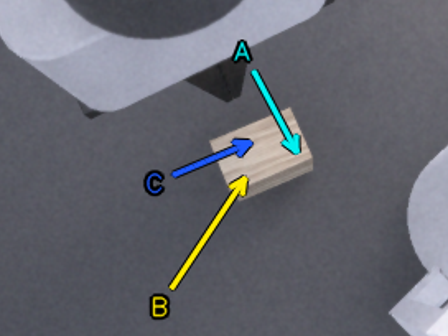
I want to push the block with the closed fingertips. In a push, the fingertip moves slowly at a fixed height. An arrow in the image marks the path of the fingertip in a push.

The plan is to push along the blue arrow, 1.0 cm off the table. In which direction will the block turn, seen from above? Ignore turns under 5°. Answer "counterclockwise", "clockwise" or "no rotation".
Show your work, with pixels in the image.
The push goes from (174, 174) to (249, 143).
In the image, it goes mostly right.
The center of mass is at (264, 156).
The push's line passes above the center of mass.
Pushing right, above the center of mass, turns it clockwise.
Answer: clockwise
